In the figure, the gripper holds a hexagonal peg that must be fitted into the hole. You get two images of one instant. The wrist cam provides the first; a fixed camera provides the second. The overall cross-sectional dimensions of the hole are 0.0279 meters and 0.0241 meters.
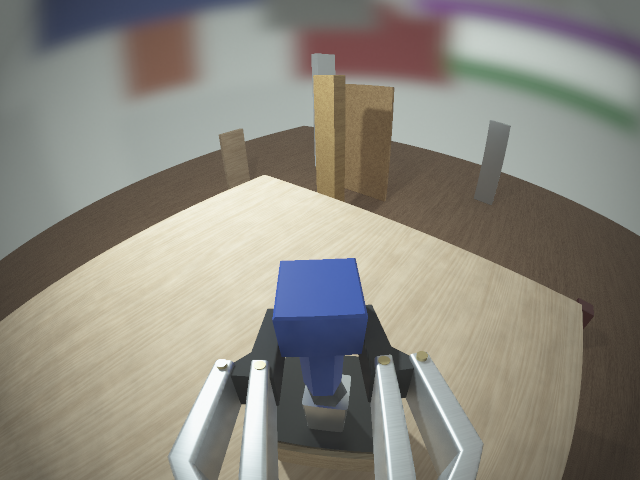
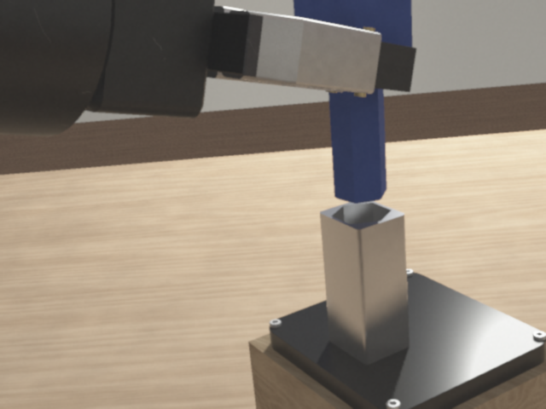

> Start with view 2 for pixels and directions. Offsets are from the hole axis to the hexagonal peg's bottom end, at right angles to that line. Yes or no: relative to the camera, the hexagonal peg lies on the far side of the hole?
Yes
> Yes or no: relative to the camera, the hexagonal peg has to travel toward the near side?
Yes
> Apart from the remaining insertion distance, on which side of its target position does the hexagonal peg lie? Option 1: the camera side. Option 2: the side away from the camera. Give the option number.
2
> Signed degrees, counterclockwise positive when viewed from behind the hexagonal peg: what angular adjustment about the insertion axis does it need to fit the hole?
-10
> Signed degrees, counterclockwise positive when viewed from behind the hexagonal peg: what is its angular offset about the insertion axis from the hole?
+10
